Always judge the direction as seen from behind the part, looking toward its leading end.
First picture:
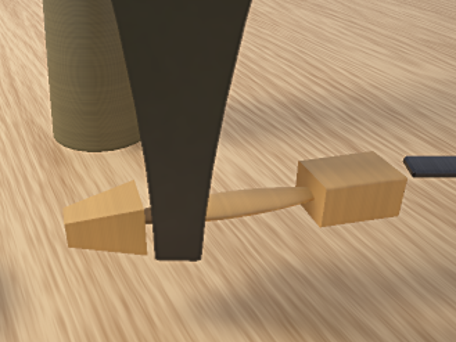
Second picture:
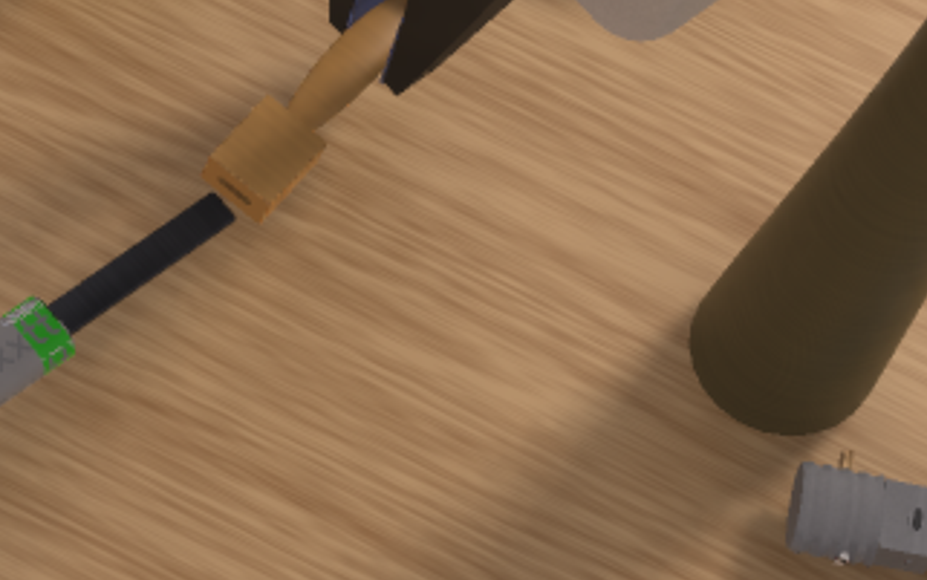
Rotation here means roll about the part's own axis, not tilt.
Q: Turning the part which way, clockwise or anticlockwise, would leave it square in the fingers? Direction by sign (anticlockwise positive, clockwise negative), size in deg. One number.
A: -5
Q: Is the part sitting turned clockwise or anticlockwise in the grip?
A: Anticlockwise
